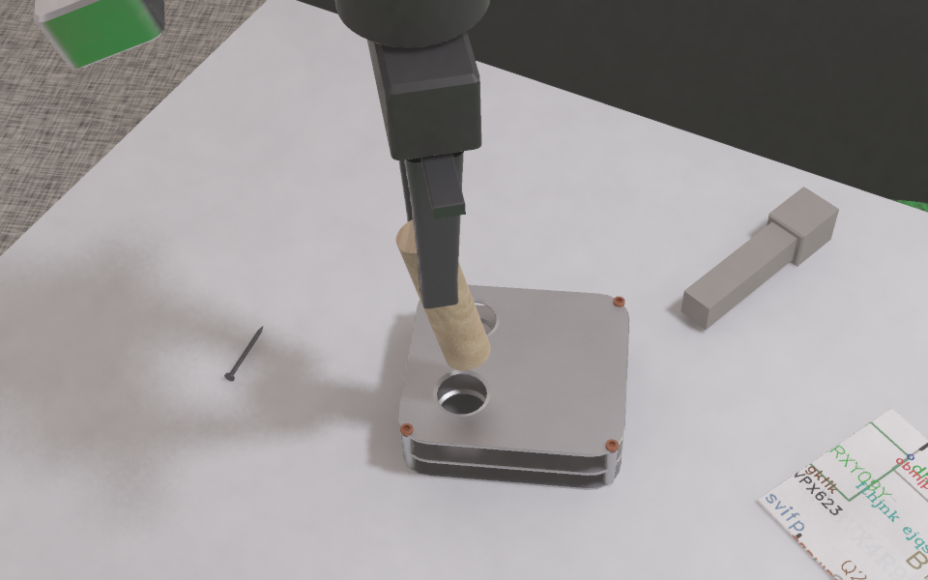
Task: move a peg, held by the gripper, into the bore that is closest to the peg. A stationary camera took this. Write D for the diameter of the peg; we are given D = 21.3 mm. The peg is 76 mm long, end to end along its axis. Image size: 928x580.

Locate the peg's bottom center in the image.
(467, 352)

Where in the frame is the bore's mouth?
(461, 392)

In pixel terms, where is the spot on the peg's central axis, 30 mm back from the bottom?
(450, 308)

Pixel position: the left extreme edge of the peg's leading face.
(444, 356)

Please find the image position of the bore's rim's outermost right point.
(486, 391)

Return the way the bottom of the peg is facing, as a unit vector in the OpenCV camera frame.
[0.26, 0.67, 0.70]

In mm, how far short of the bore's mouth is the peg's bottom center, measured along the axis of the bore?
27.4 mm

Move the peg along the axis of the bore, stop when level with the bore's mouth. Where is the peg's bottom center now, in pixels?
(469, 388)

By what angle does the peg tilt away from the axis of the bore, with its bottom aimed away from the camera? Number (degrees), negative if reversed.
-3.8

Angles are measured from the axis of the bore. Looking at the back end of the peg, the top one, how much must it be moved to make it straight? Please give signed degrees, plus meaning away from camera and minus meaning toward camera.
-3.8°

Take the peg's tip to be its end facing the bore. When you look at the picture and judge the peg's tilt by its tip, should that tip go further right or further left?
The tip should go further left.

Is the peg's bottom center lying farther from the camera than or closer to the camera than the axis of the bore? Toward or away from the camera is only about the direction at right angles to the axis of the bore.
Farther

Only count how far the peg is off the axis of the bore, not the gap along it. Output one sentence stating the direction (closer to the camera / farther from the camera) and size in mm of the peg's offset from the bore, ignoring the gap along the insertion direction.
The peg is 2.5 mm farther from the camera.

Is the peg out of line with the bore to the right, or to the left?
right

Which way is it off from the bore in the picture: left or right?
Right
